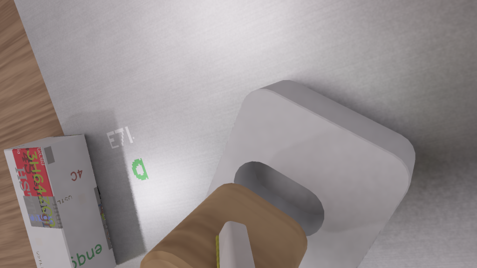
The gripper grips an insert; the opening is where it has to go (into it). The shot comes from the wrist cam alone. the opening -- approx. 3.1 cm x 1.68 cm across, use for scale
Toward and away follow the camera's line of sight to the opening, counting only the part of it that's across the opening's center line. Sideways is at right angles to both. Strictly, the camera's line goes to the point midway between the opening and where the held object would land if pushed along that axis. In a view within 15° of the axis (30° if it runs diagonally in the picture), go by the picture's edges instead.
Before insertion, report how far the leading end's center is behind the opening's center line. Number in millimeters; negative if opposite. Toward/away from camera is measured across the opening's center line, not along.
3
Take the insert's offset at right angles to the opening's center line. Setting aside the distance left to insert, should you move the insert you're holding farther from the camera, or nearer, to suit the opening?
Nearer
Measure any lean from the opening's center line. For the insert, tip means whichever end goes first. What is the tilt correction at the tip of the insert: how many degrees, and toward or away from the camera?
2° away from the camera
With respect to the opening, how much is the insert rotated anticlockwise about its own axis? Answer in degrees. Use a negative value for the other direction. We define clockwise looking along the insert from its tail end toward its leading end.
-5
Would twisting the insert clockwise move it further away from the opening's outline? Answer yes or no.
Yes
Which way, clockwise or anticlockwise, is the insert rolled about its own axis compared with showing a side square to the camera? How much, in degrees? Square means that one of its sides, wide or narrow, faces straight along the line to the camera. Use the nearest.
Anticlockwise, 4 degrees
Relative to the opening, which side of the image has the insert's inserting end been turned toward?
Left
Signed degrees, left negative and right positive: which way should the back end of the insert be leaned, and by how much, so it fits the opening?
-4°
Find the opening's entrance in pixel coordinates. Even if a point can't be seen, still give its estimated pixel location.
(276, 198)
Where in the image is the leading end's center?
(258, 221)
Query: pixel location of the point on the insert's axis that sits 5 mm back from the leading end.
(252, 230)
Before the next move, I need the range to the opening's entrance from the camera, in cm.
12.4 cm
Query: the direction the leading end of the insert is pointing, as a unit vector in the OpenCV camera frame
[0.42, -0.31, 0.86]
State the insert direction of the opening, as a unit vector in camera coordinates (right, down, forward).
[0.45, -0.24, 0.86]
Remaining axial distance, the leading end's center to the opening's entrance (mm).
11 mm
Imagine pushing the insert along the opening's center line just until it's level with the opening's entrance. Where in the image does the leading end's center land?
(273, 205)
